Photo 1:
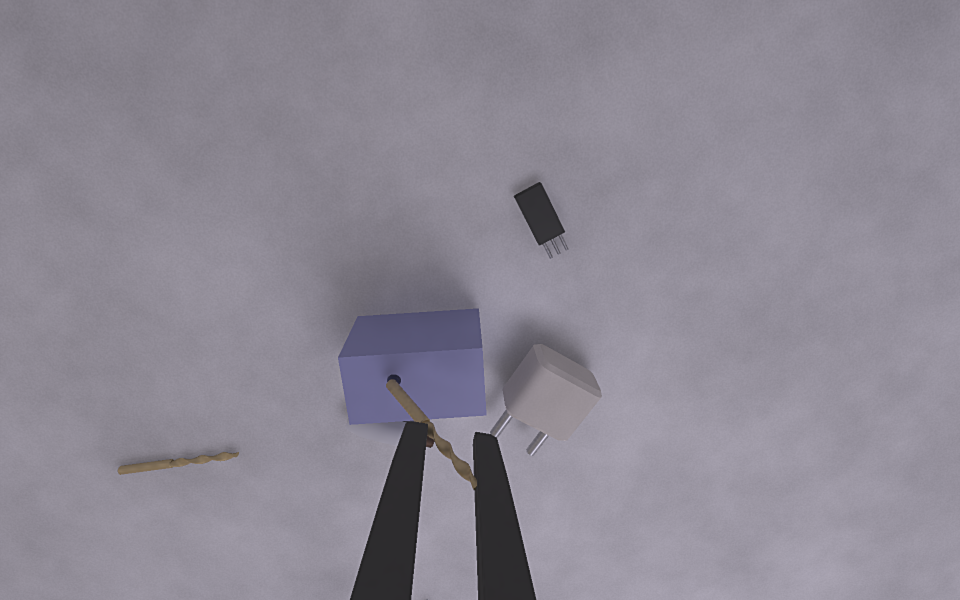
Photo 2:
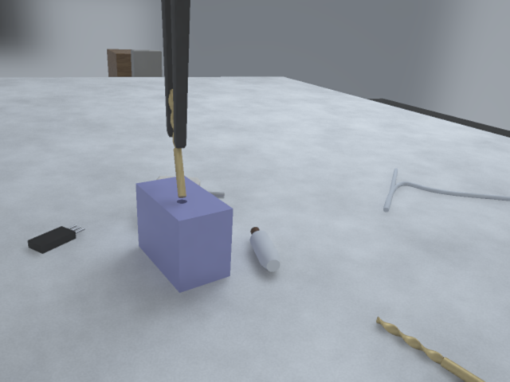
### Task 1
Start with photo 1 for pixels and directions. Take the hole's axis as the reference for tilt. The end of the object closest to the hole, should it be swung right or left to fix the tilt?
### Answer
It should be swung right.
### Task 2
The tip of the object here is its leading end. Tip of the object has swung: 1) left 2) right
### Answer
1
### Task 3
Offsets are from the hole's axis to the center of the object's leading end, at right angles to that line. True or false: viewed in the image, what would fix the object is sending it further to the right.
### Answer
True
